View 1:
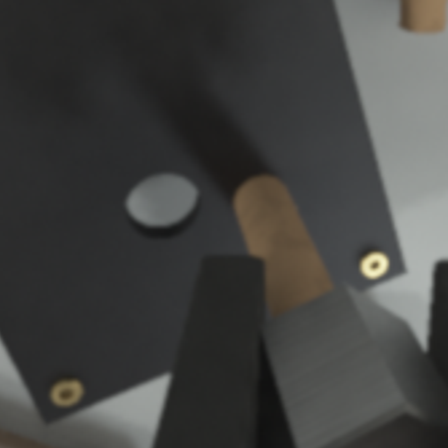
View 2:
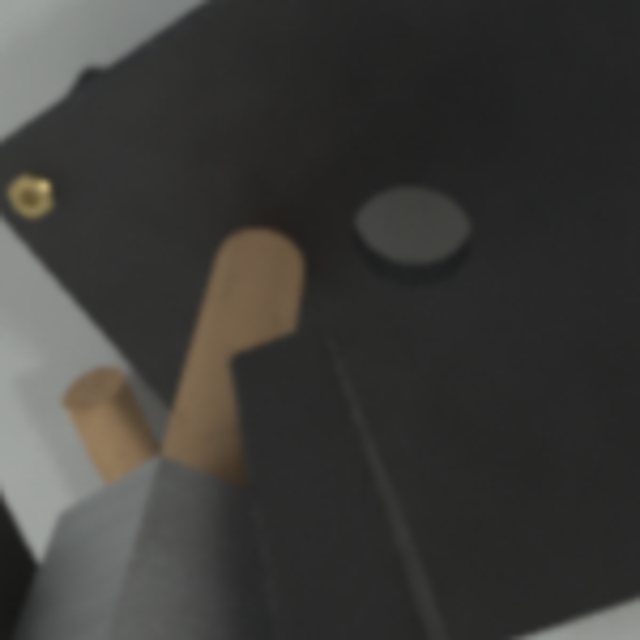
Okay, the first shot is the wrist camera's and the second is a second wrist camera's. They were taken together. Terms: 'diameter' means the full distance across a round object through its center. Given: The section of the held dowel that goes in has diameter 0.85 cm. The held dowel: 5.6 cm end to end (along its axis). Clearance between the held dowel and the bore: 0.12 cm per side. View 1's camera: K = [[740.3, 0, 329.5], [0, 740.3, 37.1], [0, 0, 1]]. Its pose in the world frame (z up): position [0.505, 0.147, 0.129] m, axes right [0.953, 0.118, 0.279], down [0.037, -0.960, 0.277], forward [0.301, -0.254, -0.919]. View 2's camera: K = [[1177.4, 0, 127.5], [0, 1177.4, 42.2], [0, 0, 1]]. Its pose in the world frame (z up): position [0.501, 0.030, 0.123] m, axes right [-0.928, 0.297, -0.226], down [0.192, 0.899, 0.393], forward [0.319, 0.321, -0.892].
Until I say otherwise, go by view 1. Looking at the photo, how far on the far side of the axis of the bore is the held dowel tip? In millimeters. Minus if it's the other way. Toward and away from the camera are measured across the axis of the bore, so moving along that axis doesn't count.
4
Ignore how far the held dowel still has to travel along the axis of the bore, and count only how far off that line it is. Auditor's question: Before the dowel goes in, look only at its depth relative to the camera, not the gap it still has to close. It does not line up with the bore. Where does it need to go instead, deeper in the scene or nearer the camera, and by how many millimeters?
Nearer the camera, 4 mm
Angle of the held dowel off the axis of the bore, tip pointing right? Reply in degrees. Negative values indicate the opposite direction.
0
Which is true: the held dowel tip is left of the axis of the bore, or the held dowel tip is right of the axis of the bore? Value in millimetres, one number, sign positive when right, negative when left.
15
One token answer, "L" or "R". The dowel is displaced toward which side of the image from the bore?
R
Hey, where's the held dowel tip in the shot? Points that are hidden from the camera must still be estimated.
(261, 200)
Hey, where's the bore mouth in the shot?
(163, 207)
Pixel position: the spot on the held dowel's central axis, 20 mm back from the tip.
(291, 272)
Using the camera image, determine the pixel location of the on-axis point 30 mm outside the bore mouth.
(182, 334)
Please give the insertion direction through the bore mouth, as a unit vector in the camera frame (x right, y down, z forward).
[-0.28, -0.28, 0.92]
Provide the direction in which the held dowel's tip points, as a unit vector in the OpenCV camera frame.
[-0.28, -0.28, 0.92]
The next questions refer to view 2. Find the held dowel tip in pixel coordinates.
(260, 266)
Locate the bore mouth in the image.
(412, 238)
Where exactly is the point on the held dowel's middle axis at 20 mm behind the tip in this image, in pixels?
(229, 401)
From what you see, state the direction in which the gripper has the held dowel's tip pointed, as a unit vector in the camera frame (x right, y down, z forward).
[0.23, -0.39, 0.89]
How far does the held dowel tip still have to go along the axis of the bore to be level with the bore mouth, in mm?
0 mm
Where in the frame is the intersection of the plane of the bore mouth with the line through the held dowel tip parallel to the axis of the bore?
(260, 265)
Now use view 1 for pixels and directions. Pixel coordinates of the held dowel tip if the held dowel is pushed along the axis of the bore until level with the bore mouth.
(261, 200)
